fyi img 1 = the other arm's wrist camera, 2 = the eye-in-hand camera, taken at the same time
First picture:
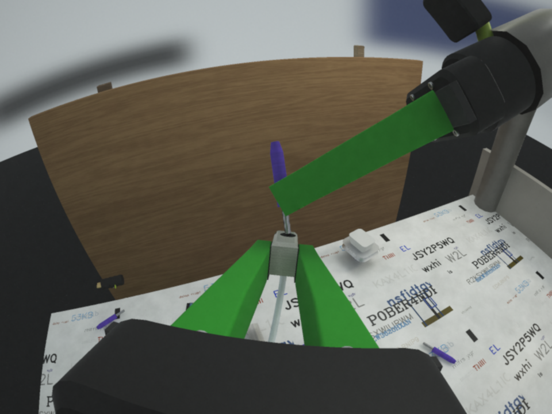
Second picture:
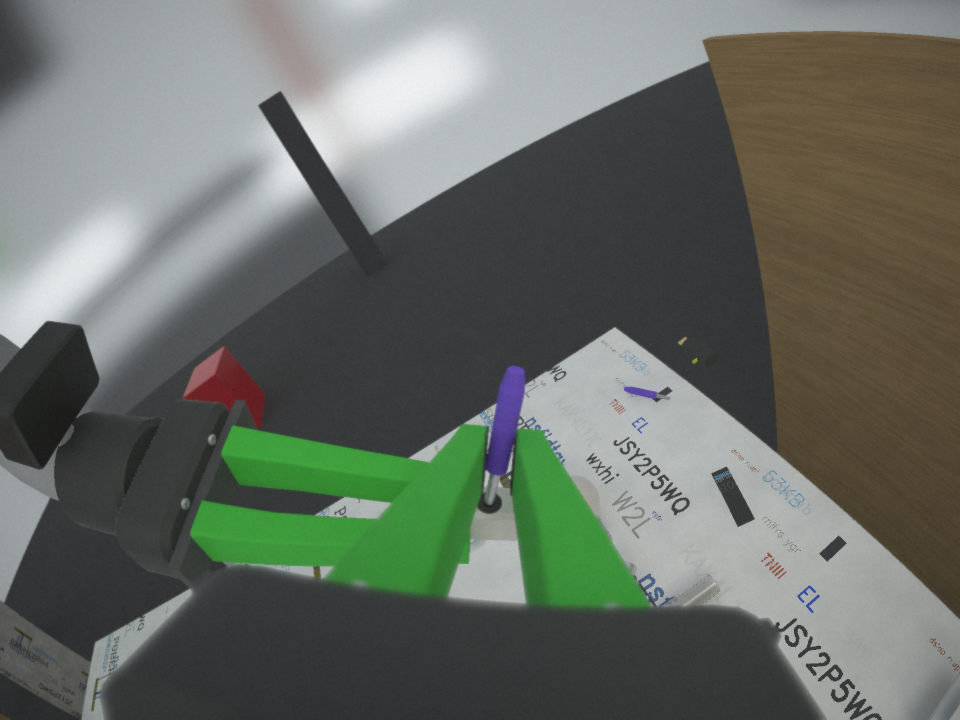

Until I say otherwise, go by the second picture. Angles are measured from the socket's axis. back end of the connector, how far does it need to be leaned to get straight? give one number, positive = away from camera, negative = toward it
-14.0°
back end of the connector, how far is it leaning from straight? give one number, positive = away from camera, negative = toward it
+14.0°
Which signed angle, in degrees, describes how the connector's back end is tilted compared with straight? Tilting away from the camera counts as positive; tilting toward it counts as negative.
+14.0°
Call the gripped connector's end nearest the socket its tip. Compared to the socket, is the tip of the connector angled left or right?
Left.
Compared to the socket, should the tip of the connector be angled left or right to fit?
Right.
